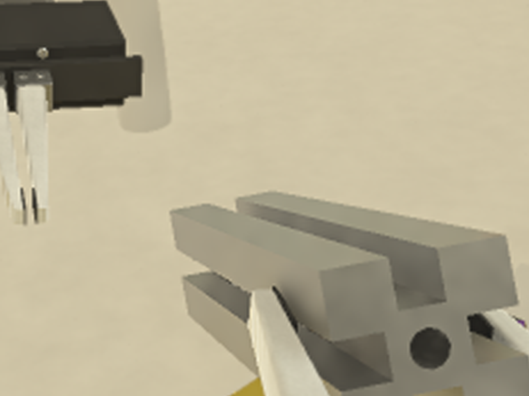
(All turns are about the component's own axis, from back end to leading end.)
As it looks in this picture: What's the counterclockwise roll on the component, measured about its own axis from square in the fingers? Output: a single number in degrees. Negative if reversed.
11
